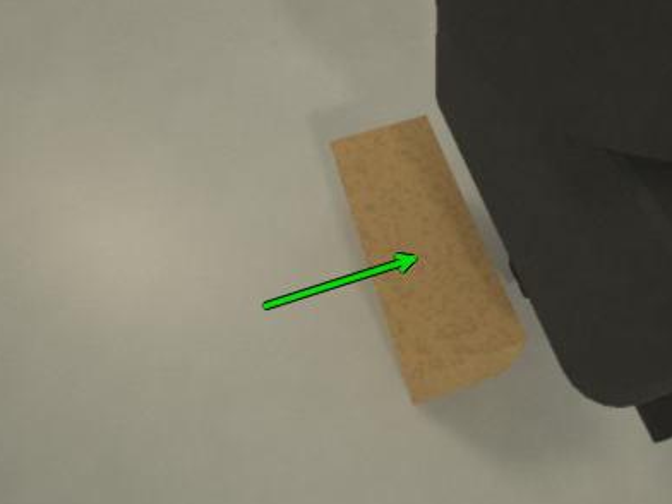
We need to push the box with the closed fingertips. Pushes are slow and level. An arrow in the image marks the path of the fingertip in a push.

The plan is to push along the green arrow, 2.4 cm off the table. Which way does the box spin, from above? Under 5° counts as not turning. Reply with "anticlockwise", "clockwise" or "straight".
straight
